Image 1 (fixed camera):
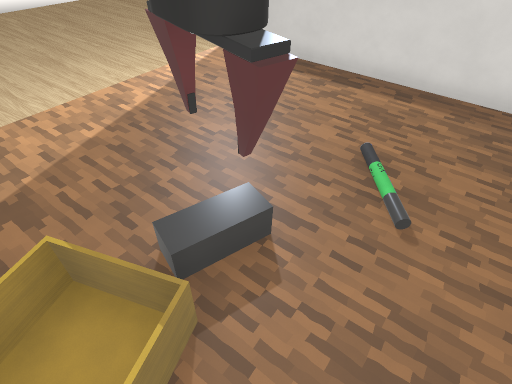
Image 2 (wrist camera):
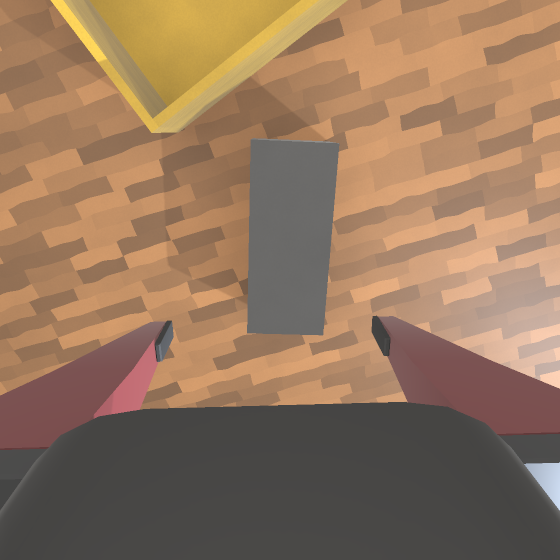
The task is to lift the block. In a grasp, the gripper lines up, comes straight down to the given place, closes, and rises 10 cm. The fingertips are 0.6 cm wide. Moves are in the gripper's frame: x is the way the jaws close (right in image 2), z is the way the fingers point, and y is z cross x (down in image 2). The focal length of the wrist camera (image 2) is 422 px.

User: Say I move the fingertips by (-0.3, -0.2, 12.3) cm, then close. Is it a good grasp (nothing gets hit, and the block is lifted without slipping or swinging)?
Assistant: No.

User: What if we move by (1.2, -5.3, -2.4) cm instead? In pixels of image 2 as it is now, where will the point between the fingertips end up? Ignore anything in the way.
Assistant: (325, 151)

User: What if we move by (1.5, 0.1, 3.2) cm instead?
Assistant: (309, 291)

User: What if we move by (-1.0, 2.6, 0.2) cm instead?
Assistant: (243, 393)

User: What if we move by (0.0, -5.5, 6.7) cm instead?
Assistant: (268, 137)
